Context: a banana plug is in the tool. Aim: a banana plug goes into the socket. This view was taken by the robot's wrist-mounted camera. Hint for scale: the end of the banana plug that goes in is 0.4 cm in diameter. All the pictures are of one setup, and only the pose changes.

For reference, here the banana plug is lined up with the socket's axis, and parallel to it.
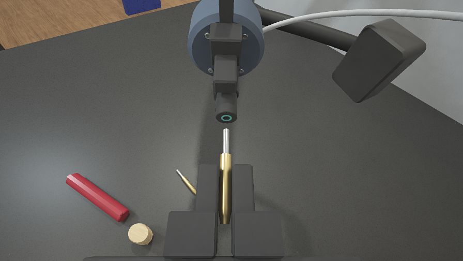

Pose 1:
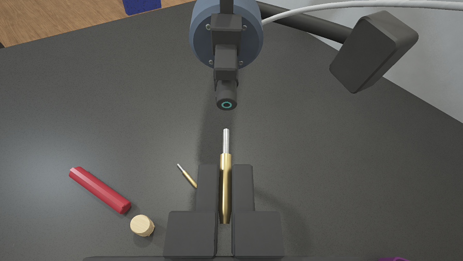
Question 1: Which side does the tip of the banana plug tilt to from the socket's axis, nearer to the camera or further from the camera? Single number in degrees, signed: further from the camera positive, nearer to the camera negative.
0

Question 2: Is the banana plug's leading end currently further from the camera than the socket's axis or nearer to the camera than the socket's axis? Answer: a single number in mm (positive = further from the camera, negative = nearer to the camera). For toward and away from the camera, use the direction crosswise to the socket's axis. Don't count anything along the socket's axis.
0
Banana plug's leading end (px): (226, 129)
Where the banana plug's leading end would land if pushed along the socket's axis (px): (226, 104)
